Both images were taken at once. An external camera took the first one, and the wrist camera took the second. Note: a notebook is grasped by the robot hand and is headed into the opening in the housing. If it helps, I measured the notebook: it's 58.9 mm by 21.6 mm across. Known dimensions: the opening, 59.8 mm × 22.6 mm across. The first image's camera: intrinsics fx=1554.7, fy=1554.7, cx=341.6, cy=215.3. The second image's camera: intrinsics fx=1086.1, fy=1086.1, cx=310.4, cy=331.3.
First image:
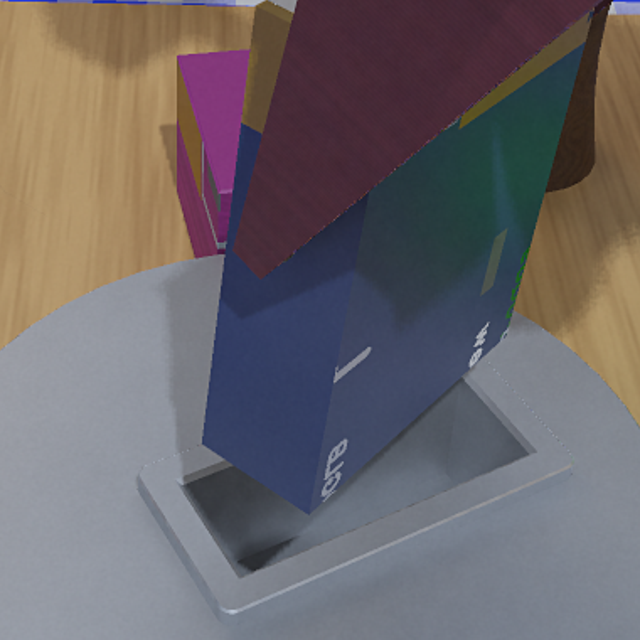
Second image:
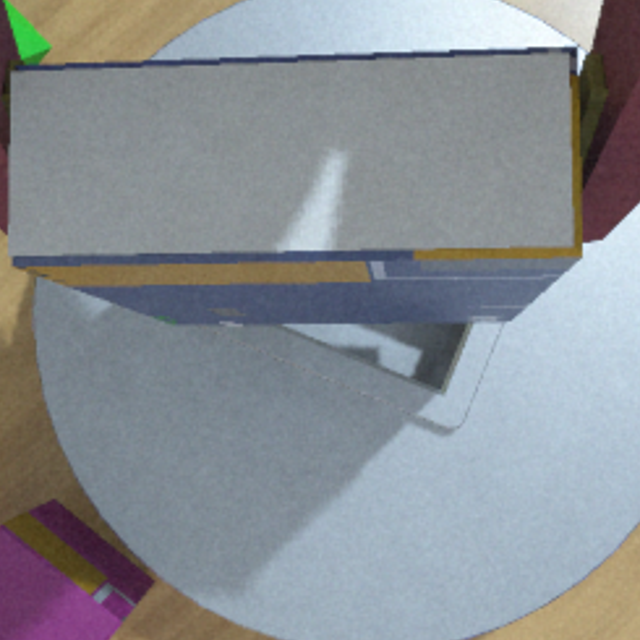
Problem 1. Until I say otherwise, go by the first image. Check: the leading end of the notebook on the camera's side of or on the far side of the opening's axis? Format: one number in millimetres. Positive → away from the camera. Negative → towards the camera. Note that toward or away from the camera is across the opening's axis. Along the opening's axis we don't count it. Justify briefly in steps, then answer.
Leading end at (362, 390), opening at (359, 465)
Gap along the axis ≈ 22.3 mm
Pushed straight in, it lands at (353, 478)
Its miss has a component of 13.6 px towards the camera
Scale that way ≈ 4.2 px/mm
Offset = 13.6 / 4.2 = 3.2 mm
Final answer: -3.2

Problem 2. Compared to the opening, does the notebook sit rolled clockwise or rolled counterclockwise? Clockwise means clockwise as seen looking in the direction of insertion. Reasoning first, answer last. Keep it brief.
Across its leading end, its midline runs from (316, 362) to (410, 419)
Matched to the opening, that would run from (332, 354) to (393, 429)
So it's rolled about 23° counterclockwise
Final answer: Counterclockwise

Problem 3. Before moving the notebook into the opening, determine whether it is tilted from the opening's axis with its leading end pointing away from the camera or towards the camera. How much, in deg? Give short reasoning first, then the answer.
If it were straight, the notebook would be seen about 45° from end-on
It's seen about 48° from end-on
Its upper end leans 48 - 45 = 3° away from the camera, so its leading end points towards the camera
Final answer: 3° towards

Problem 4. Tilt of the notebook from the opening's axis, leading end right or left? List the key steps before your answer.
Leading end at (362, 390)
30 mm back along its center line: (390, 252)
If it were straight, that would be at (376, 256)
The difference has a component of 13.6 px right
At about 6.33 px/mm, that's 13.6 / 6.33 = 2.1 mm
Its upper end leans asin(2.1 / 30) = 4° that way, so its leading end points left
Final answer: Left
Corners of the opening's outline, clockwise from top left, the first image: (182, 481), (461, 372), (530, 450), (241, 572)
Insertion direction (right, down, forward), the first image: [-0.07, 0.78, 0.63]
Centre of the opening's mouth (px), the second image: (322, 279)
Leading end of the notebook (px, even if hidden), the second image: (340, 263)
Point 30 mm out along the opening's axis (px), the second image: (321, 264)
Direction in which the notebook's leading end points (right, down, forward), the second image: [0.09, 0.07, 0.99]
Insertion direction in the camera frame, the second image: [0.01, 0.04, 1.00]
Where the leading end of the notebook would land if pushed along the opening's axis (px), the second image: (338, 274)

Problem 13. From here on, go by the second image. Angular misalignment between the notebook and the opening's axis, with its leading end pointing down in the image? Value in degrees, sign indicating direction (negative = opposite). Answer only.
+2

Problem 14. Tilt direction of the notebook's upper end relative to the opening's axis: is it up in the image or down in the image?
Up
